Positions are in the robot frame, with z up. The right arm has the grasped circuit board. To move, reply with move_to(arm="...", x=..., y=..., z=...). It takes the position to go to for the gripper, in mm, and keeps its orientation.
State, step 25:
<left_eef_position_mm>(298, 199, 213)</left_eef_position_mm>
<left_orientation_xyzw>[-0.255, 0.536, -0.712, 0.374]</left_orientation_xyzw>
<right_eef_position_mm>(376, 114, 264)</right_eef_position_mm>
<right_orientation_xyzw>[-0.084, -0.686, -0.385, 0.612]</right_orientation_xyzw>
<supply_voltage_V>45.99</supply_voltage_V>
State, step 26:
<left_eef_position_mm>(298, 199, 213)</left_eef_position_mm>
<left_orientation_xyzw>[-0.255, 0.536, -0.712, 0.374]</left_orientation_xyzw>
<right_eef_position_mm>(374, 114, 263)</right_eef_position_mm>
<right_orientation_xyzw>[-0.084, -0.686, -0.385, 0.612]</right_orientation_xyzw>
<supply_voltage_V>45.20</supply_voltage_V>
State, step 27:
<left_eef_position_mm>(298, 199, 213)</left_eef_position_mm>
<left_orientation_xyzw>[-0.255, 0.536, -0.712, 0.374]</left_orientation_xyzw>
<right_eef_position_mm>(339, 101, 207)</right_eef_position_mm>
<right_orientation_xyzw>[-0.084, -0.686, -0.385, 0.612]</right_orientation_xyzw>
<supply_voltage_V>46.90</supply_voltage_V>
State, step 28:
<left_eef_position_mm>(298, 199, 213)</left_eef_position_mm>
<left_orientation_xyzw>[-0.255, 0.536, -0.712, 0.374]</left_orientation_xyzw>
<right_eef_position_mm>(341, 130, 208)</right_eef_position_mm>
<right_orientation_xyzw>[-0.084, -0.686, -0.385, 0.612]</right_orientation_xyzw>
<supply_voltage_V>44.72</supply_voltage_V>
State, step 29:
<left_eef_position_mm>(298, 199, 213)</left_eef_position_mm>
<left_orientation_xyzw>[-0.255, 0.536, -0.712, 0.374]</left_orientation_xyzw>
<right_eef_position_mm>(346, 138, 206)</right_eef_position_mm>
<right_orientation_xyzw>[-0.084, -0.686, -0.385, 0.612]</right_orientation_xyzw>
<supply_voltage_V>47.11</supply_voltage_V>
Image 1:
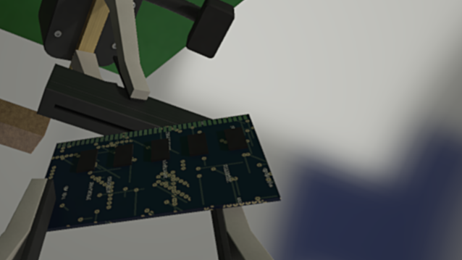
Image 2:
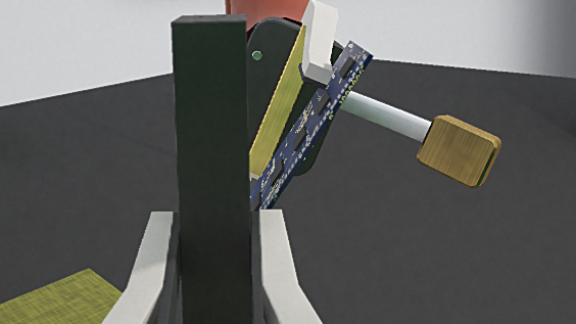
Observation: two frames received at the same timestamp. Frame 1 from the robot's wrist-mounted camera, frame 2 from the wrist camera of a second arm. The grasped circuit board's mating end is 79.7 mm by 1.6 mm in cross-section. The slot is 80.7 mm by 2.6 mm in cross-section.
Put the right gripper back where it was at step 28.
move_to(arm="right", x=341, y=130, z=208)
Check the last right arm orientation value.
[-0.084, -0.686, -0.385, 0.612]
